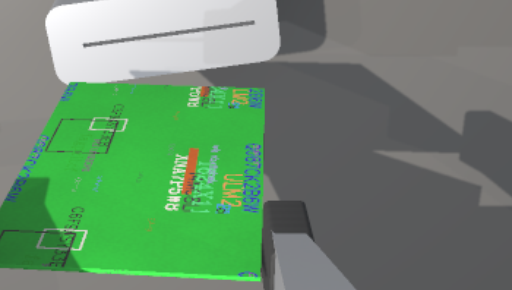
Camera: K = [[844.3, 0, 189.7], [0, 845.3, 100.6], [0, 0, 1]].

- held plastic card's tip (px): (166, 86)
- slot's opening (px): (168, 34)
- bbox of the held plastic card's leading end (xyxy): [75, 81, 260, 91]
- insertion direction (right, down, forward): [0.00, -0.39, 0.92]
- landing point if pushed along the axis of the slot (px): (169, 44)
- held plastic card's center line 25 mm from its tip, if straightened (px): (164, 123)
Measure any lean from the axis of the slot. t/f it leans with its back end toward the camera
false
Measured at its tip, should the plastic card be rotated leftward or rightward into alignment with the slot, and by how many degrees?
Leftward, 5°
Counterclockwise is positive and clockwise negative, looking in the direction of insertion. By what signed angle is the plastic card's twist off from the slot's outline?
-8°
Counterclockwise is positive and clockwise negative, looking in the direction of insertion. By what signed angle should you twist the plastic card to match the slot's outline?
+8°
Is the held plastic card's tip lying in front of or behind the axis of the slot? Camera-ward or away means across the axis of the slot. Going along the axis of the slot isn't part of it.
behind
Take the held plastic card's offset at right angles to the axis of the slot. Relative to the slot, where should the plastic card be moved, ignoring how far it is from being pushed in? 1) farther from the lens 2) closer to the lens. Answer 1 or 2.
2
